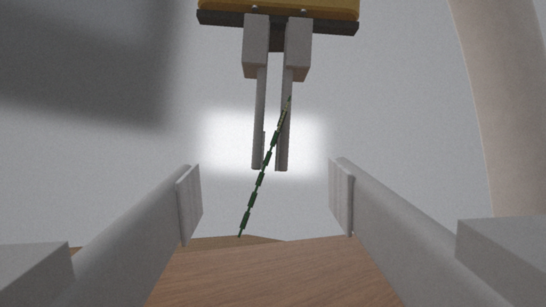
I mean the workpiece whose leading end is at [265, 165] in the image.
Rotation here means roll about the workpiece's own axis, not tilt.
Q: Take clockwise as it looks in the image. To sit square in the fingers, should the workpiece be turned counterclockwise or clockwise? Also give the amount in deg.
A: Counterclockwise, 16 deg
